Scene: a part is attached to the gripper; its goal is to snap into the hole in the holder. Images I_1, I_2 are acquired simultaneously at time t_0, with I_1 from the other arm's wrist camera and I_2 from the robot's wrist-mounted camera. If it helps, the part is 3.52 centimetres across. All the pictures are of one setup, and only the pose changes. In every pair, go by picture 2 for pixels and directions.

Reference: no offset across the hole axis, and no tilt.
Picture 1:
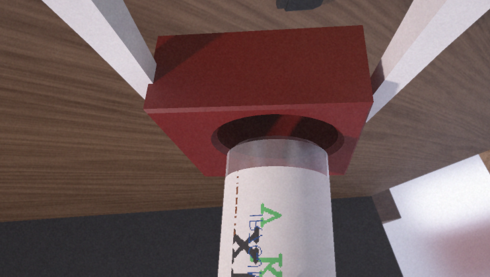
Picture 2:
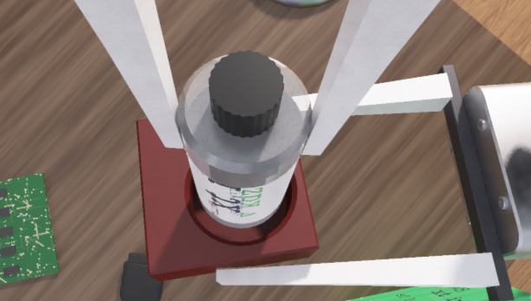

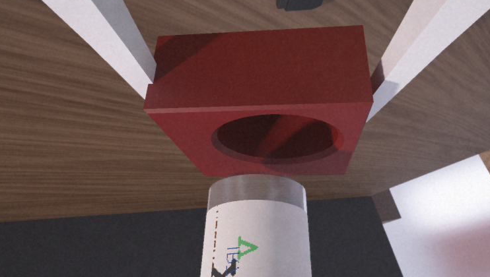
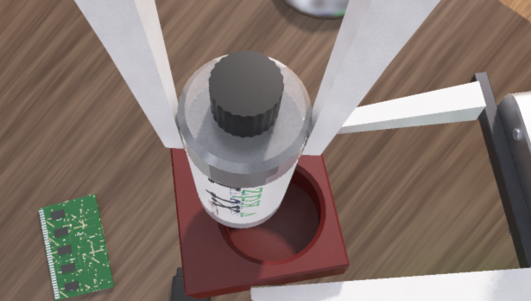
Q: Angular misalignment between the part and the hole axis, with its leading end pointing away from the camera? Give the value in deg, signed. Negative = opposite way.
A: 3
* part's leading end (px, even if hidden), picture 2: [241, 186]

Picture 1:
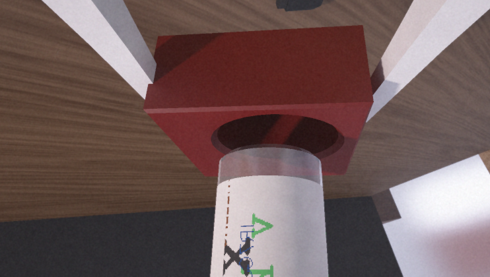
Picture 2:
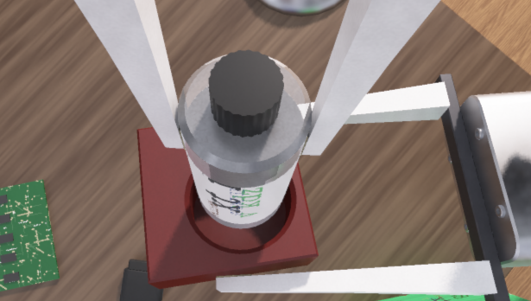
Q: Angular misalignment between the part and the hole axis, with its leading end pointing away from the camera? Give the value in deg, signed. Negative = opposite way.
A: 0
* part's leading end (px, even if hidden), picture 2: [241, 186]

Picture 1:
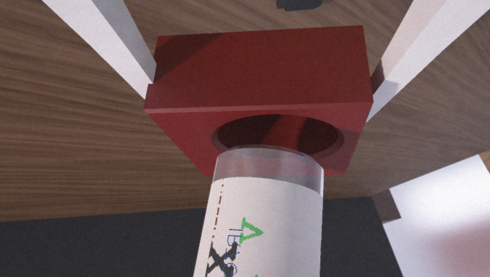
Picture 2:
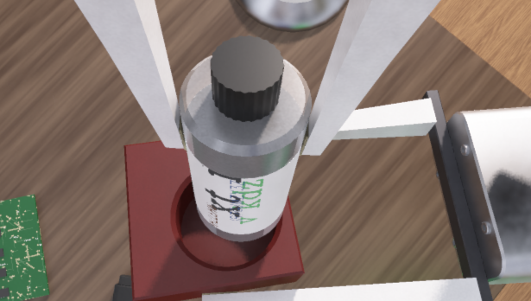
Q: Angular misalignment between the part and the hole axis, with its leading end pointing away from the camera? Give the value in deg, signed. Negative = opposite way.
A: -6
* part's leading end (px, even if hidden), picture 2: [240, 200]

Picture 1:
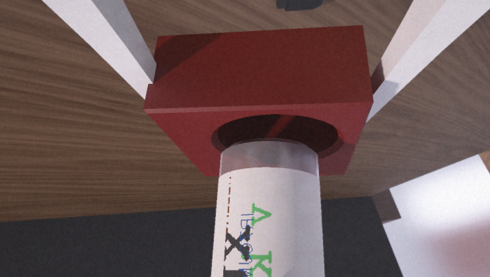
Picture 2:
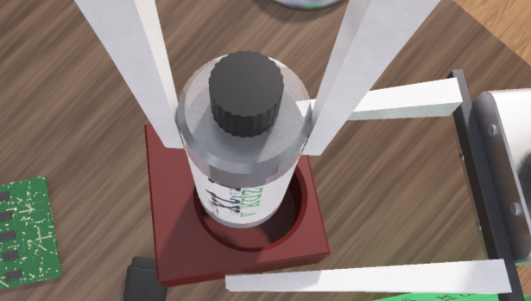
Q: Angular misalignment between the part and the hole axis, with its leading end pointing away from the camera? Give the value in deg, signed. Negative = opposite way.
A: 0
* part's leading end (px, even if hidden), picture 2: [241, 186]
